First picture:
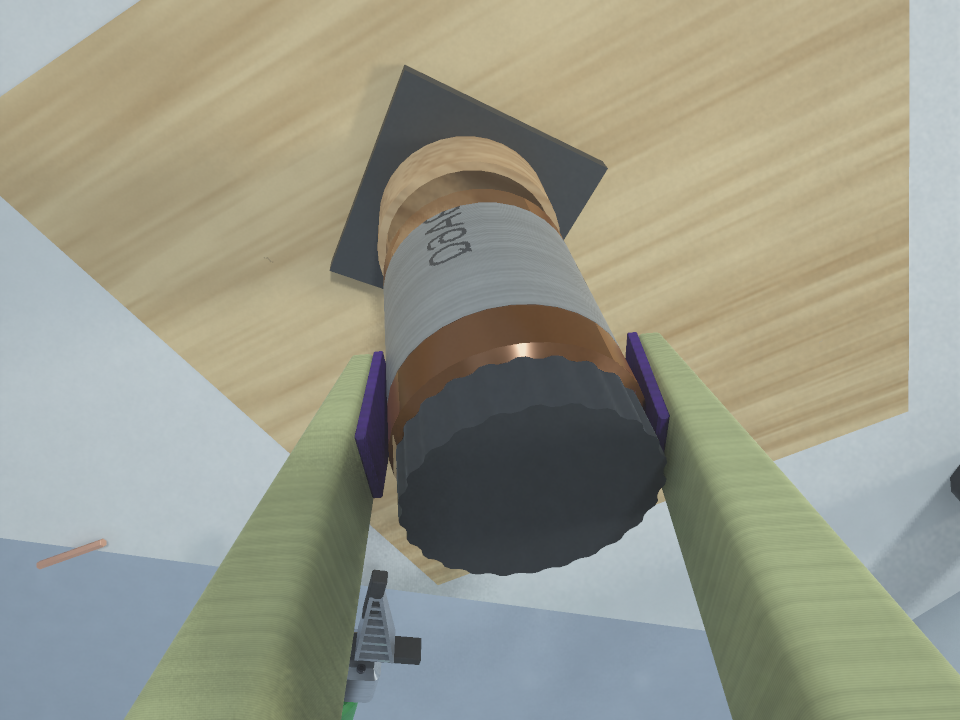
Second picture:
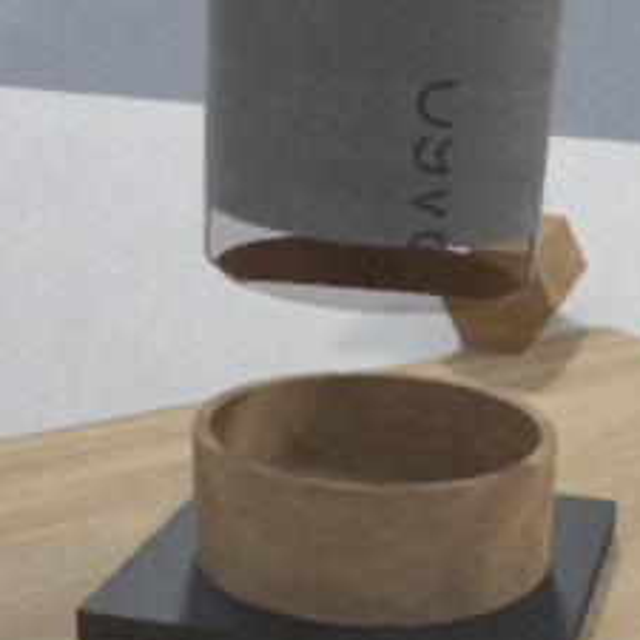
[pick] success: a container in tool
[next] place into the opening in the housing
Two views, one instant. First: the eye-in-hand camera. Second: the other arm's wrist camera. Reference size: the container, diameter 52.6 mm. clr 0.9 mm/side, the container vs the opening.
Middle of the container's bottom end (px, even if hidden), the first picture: (475, 273)
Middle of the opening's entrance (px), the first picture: (470, 251)
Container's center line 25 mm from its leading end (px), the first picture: (488, 324)
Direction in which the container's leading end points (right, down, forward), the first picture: [-0.14, -0.64, 0.76]
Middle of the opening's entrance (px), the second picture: (376, 424)
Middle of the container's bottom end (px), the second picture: (369, 271)
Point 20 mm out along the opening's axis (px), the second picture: (380, 303)
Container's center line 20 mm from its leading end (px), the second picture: (377, 142)
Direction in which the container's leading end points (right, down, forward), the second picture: [-0.10, 0.88, 0.46]
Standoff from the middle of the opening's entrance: 24 mm
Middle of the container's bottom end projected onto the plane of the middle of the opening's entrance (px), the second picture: (366, 413)
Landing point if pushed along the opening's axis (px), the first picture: (468, 235)
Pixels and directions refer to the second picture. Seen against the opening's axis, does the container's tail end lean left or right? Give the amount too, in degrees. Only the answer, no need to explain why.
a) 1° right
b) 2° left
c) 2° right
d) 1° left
c
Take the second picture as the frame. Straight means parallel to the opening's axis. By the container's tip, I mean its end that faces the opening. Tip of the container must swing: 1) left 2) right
2
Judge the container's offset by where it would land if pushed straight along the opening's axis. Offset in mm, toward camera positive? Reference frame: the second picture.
-6 mm
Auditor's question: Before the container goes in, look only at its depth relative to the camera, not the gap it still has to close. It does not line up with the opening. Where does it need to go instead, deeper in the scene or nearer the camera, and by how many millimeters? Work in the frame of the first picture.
Deeper in the scene, 6 mm
